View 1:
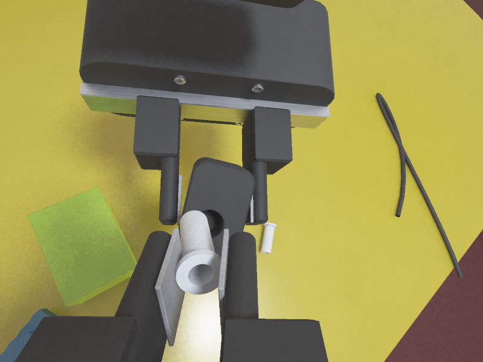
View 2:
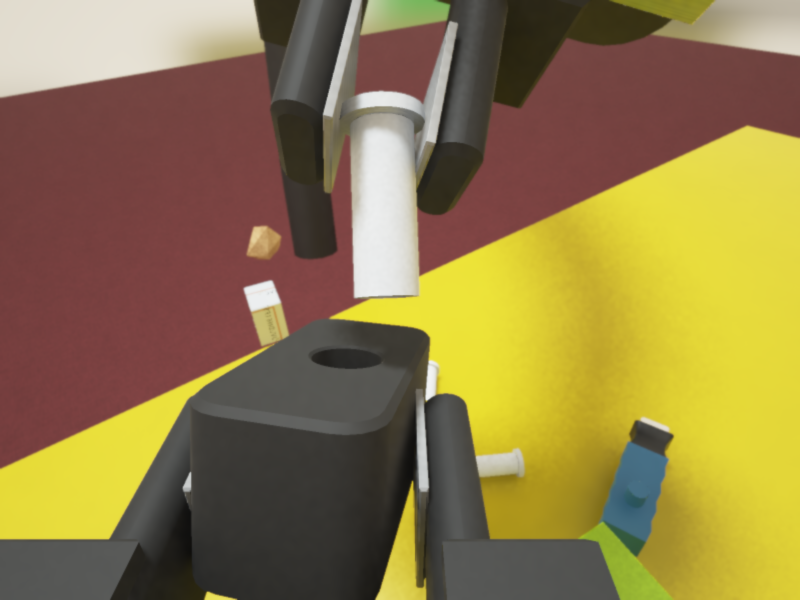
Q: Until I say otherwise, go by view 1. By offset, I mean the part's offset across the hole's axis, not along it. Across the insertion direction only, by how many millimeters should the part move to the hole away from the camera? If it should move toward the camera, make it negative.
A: +4 mm

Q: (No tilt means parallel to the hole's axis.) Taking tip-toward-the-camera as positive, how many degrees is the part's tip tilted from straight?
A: 14 degrees

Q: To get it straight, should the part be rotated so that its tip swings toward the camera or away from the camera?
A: Away from the camera

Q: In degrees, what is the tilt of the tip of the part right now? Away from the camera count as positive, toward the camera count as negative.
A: -14°

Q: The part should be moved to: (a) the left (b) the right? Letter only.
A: b

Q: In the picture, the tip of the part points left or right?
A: left
